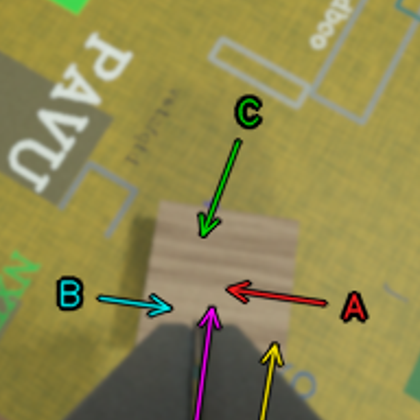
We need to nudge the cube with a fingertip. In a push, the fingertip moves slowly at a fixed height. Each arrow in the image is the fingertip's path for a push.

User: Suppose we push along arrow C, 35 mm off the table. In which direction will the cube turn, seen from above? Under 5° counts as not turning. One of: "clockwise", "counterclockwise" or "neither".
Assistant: counterclockwise
